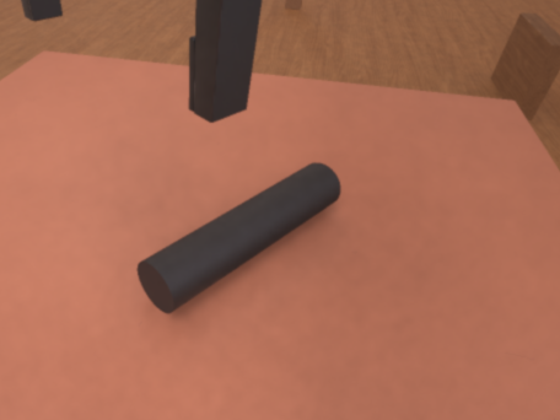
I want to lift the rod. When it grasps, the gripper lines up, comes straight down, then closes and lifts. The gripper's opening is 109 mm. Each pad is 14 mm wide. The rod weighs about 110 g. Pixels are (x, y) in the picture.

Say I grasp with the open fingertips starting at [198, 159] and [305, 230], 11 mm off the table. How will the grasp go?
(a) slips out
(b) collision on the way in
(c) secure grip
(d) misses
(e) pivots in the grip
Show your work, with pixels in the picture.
Way in: clear.
The fingers overlap it by 22 mm from their tips.
Width at the pads: 34 mm
Once gripped, the pads press on it about 5° from head-on.
Weight: about 110 g
Center of mass: [248, 229], 33 mm horizontally from the middle of where it's gripped
The pads can hold that.
Answer: c
